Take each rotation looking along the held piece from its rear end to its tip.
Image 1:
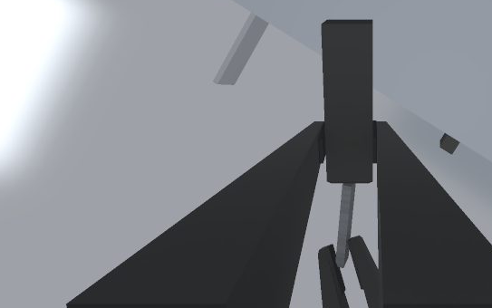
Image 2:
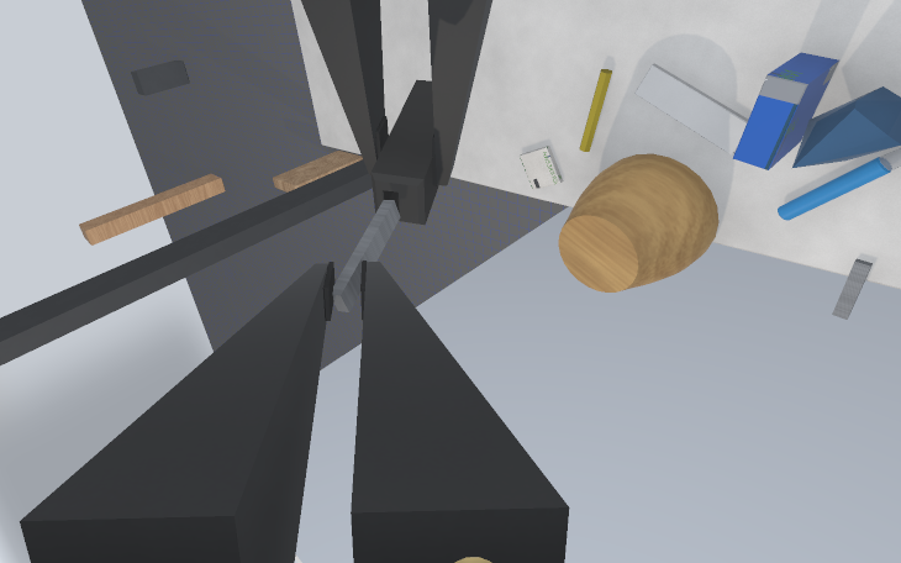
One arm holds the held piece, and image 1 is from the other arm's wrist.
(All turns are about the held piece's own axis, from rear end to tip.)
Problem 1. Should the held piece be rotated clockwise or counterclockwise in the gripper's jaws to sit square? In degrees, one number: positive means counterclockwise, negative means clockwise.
-17.3
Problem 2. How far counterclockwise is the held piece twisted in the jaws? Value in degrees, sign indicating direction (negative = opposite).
17.3
